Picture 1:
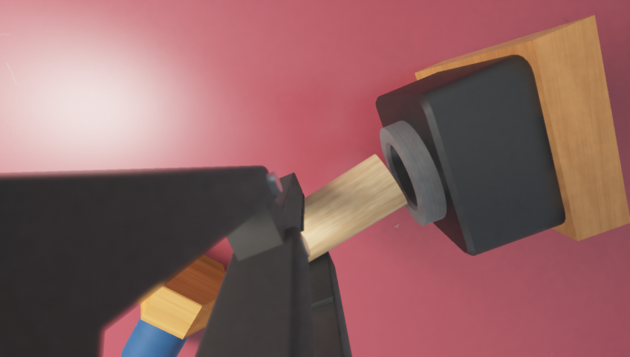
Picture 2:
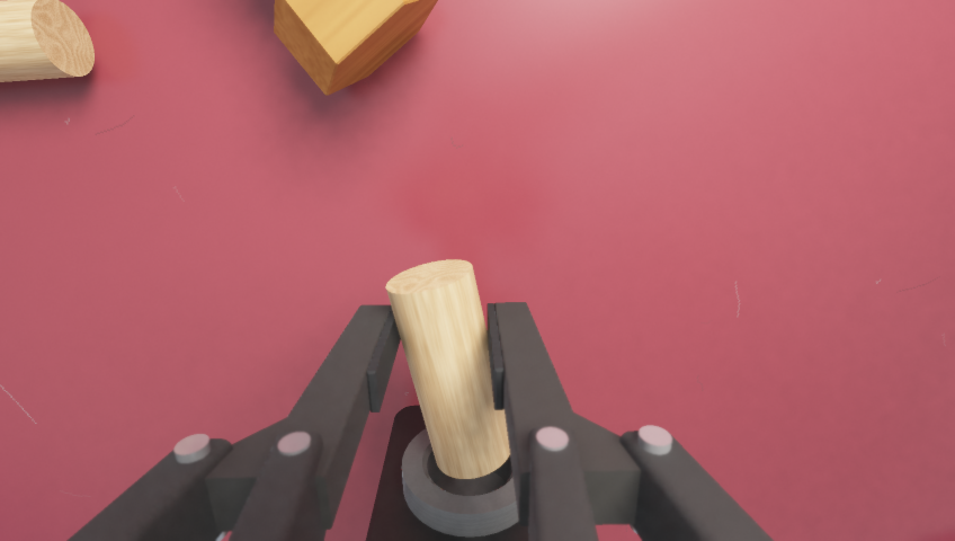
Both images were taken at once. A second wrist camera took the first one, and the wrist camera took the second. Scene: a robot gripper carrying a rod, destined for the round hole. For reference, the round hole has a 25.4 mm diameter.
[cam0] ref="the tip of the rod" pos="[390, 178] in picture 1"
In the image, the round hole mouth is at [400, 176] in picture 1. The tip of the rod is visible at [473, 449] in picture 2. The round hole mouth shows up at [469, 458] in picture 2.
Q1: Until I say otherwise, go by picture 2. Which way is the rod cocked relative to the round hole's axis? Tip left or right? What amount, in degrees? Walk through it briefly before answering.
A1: Tip at [473, 449]
50 mm back along its center line: [433, 291]
If it were straight, that would be at [470, 287]
The difference has a component of 37.6 px left
At about 3.91 px/mm, that's 37.6 / 3.91 = 9.6 mm
Its back end leans asin(9.6 / 50) = 11° that way, so its tip points right
Answer: 11 deg right
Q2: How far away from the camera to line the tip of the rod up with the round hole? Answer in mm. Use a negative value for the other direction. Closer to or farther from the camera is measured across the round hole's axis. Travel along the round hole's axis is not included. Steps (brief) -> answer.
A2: Picture 2: tip at [473, 449], round hole at [469, 458]
Picture 1: tip at [390, 178], round hole at [400, 176]
Let g be the gap along the axis, d the offset away from picture 2's camera, and s the offset to the right in picture 2
s ≈ 1.1 mm
In picture 2 it looks 2.4 mm out along the axis: 0.76 g + 0.65 d = 2.4
In picture 1 it looks 3.7 mm out along the axis: 0.98 g + 0.18 d - 0.06 s = 3.7
Solving: g = 4.0 mm, d = -1.0 mm
Answer: 1.0
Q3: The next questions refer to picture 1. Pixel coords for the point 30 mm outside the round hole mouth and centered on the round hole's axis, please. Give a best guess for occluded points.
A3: [328, 204]
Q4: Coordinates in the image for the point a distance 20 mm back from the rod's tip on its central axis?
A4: [345, 206]
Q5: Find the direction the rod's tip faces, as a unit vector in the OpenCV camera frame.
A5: [0.84, -0.54, -0.12]
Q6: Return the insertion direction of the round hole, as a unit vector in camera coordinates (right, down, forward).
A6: [0.93, -0.37, -0.08]
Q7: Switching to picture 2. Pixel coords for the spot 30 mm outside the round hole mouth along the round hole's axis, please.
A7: [468, 368]
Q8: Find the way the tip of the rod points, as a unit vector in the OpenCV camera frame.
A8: [0.21, 0.93, 0.30]
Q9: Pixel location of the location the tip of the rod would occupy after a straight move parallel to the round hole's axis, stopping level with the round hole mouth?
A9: [473, 460]
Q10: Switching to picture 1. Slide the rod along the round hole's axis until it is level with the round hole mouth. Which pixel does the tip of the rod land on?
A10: [400, 174]
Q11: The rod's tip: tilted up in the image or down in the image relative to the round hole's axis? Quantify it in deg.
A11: 10 deg up
